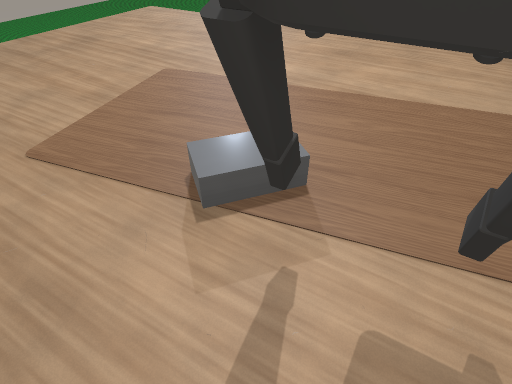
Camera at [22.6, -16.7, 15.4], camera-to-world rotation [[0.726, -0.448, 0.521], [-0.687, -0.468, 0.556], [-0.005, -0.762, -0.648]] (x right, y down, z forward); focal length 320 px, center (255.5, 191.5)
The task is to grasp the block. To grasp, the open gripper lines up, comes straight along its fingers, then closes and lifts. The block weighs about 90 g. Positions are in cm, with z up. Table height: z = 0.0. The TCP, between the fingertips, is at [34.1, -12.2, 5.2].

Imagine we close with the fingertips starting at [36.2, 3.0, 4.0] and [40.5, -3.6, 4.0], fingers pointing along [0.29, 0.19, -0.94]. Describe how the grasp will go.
The fingers miss it, and close on air.
